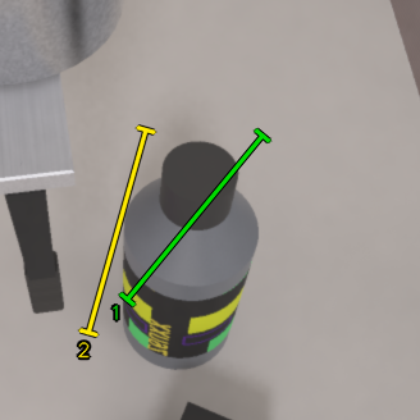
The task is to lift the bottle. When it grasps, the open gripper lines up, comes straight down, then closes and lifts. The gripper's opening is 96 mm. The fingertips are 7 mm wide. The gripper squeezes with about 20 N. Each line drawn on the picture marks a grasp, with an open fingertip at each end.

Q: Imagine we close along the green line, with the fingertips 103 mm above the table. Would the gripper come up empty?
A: No
